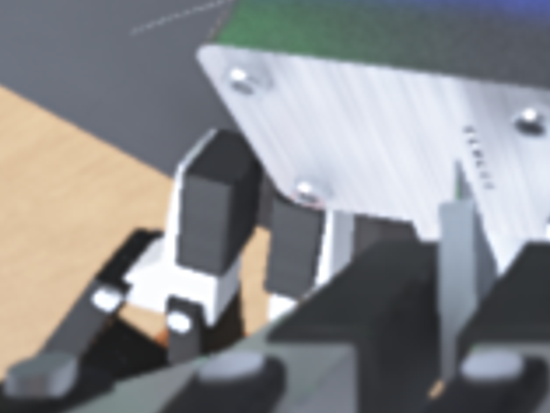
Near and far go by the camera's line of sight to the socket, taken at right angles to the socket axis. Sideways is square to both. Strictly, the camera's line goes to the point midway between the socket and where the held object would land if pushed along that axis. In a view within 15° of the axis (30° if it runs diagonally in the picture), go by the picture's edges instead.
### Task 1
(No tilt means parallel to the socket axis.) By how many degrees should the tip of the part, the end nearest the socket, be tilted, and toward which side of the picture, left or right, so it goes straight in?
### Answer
21° to the right
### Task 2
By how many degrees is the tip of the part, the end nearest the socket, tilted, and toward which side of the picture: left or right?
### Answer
21° to the left
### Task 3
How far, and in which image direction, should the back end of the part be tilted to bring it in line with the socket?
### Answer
21° to the left
